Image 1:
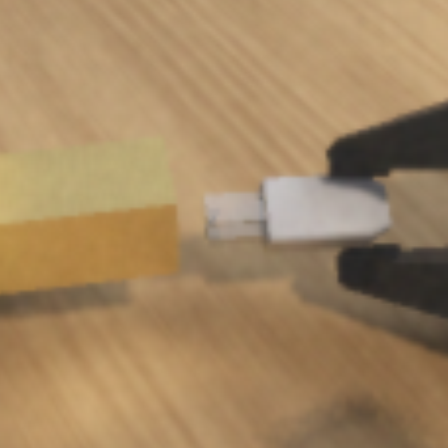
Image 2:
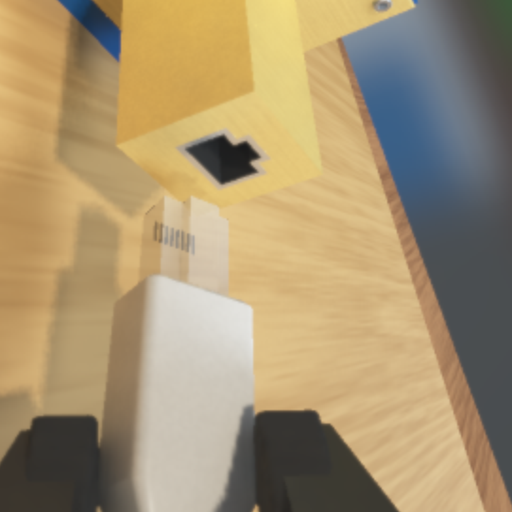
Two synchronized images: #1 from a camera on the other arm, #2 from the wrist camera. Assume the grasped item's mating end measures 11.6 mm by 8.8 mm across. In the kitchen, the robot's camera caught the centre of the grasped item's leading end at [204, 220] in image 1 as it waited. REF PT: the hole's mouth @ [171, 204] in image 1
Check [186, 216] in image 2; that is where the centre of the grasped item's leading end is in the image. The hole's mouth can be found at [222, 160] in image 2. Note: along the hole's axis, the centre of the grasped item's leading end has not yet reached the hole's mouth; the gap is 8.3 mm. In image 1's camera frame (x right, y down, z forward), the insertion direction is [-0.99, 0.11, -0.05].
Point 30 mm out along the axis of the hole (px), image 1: [288, 190]
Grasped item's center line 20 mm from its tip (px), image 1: [281, 215]
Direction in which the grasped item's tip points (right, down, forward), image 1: [-1.00, 0.06, -0.03]
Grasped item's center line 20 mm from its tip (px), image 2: [181, 336]
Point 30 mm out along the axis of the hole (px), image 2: [233, 338]
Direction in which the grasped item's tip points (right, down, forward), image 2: [0.05, -0.76, 0.65]
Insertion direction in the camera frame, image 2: [-0.01, -0.78, 0.63]
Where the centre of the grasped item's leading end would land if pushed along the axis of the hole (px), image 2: [185, 173]
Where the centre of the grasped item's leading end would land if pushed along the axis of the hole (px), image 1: [172, 224]

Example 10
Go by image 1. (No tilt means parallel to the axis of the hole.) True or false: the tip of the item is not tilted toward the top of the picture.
False

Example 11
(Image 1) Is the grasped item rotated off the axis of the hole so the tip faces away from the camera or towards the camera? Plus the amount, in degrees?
0.8° away

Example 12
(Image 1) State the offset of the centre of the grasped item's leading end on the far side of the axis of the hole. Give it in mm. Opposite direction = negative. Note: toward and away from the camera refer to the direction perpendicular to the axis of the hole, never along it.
4.8

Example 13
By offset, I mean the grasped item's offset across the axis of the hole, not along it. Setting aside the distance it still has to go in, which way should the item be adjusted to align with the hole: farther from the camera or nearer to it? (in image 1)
Nearer

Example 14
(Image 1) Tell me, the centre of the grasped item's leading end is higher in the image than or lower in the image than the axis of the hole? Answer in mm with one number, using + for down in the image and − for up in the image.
5.0

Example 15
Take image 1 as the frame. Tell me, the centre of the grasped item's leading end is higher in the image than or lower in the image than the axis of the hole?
Lower

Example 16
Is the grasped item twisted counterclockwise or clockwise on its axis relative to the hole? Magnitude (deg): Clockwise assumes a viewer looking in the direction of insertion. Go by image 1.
27.5° counterclockwise

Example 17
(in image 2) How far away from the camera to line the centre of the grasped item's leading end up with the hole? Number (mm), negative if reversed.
-3.2

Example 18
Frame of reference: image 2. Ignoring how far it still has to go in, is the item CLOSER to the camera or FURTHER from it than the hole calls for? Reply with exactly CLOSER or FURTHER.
FURTHER
